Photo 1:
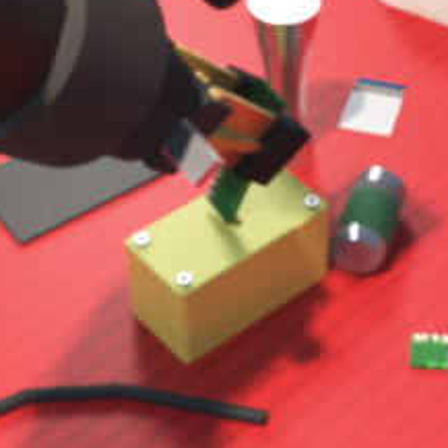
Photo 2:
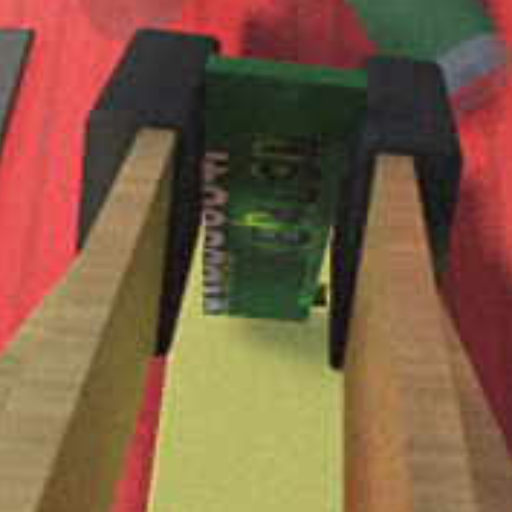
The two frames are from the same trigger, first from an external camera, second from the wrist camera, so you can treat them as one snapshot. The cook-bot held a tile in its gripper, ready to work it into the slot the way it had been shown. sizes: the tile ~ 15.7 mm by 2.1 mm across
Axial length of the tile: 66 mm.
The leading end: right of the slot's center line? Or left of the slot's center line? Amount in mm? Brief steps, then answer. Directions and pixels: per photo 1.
Leading end at (218, 210), slot at (227, 213)
Gap along the axis ≈ 2.2 mm
Pushed straight in, it lands at (218, 214)
Its miss has a component of 8.6 px left
Scale that way ≈ 2.55 px/mm
Offset = 8.6 / 2.55 = 3.4 mm
=> Left, 3.4 mm
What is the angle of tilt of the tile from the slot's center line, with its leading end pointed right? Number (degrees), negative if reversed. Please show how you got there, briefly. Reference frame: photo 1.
Leading end at (218, 210)
50 mm back along its center line: (258, 120)
If it were straight, that would be at (213, 115)
The difference has a component of 44.8 px right
At about 2.69 px/mm, that's 44.8 / 2.69 = 16.7 mm
Its rear end leans asin(16.7 / 50) = 20° that way, so its leading end points left
=> -20
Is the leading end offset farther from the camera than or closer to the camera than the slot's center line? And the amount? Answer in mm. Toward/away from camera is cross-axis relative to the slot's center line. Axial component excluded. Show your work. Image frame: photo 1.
Photo 1: leading end at (218, 210), slot at (227, 213)
Photo 2: leading end at (256, 311), slot at (271, 293)
Let g be the gap along the axis, d the offset away from photo 1's camera, and s the offset to the right in photo 1
s ≈ -3.4 mm
In photo 1 it looks 1.3 mm out along the axis: 0.71 g + 0.71 d = 1.3
In photo 2 it looks 0.6 mm out along the axis: 0.22 g + 0.97 d - 0.14 s = 0.6
Solving: g = 2.2 mm, d = -0.4 mm
=> Closer, 0.4 mm
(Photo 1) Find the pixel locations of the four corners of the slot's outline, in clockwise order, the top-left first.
(210, 204), (217, 200), (244, 223), (237, 227)
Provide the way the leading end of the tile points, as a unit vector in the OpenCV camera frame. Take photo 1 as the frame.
[-0.36, 0.74, 0.57]
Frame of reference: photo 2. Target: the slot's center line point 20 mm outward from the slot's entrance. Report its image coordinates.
(244, 276)
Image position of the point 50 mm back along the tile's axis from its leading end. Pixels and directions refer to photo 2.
(277, 148)
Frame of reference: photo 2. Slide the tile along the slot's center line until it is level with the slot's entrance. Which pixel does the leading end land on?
(258, 313)
